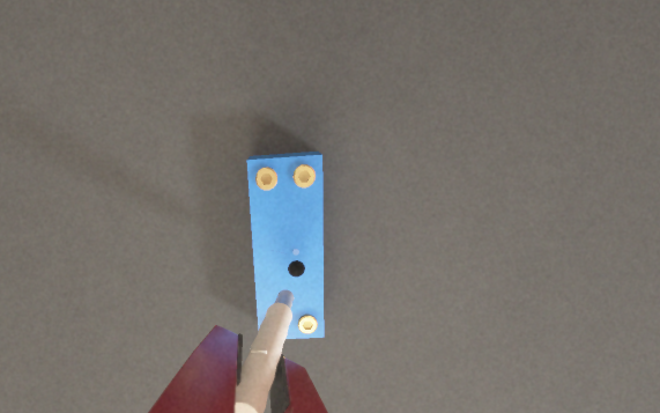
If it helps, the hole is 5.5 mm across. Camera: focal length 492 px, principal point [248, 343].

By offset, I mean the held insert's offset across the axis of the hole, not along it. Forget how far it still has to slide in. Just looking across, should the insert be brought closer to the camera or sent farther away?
closer
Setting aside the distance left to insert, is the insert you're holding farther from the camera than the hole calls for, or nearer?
Farther
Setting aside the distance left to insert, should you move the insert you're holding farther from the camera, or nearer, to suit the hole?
Nearer
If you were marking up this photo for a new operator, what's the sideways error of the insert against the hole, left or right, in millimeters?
Left, 4.1 mm
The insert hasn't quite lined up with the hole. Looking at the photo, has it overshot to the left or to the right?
It has overshot to the left.
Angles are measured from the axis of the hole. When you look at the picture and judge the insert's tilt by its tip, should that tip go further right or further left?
The tip should go further left.
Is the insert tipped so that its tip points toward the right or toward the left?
Its tip points toward the right.
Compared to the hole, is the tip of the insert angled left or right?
Right.
